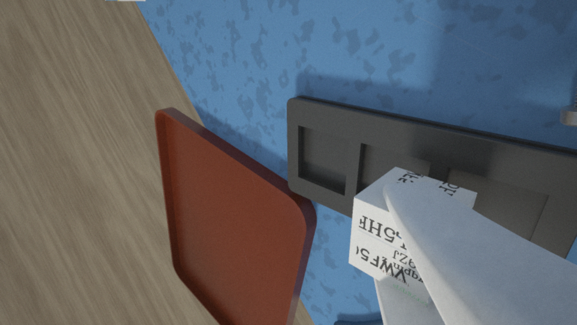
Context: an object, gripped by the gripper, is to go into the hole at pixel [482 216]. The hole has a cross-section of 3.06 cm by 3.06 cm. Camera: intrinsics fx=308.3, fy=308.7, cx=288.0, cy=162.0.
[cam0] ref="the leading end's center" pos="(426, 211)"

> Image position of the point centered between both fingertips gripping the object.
(398, 228)
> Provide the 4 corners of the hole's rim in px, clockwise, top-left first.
(447, 166), (549, 195), (518, 267), (431, 231)
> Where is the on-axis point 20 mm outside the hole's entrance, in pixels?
(467, 243)
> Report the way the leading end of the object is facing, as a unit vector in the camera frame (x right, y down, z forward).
[0.69, -0.33, 0.64]
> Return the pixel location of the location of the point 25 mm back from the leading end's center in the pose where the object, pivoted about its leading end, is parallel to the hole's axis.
(397, 246)
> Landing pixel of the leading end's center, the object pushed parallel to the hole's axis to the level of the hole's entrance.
(437, 198)
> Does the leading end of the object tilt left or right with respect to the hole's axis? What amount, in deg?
right, 2 deg
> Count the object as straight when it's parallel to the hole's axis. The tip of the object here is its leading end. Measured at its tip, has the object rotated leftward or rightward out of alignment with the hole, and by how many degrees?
Rightward, 2°
